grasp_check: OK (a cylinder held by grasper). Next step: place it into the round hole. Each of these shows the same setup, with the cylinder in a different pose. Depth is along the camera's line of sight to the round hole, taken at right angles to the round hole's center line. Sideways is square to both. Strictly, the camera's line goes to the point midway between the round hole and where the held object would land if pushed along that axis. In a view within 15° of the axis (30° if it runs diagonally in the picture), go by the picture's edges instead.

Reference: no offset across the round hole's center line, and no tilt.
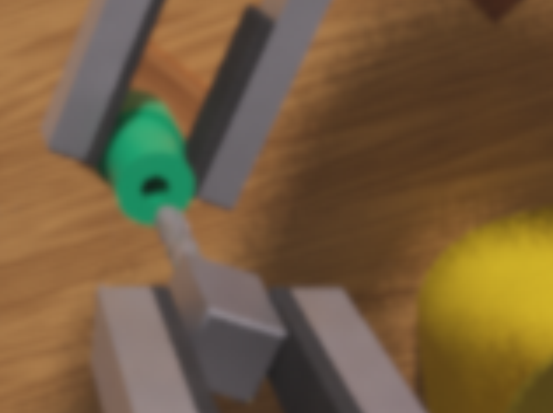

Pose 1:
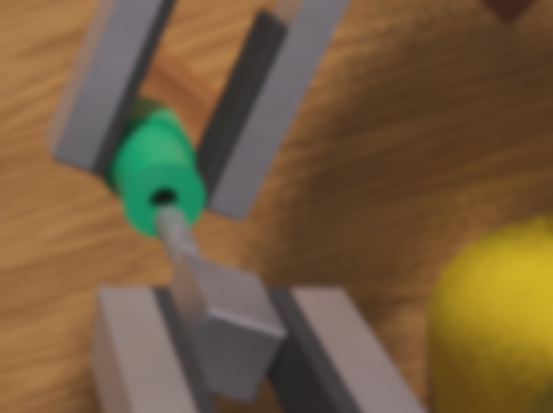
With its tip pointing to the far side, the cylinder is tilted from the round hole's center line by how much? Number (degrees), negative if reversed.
0
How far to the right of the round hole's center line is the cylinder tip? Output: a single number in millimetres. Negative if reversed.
-1
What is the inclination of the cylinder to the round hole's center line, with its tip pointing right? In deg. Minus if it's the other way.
0
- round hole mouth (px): [164, 200]
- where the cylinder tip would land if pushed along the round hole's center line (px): [163, 207]

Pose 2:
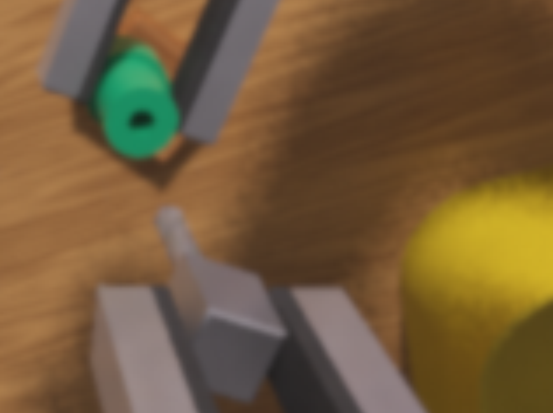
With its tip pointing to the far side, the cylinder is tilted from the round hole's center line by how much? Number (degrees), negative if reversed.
0
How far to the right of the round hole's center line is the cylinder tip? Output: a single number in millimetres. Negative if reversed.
-2
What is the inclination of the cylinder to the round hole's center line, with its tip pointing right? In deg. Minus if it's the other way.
0
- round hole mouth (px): [141, 122]
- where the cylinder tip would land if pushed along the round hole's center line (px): [135, 144]
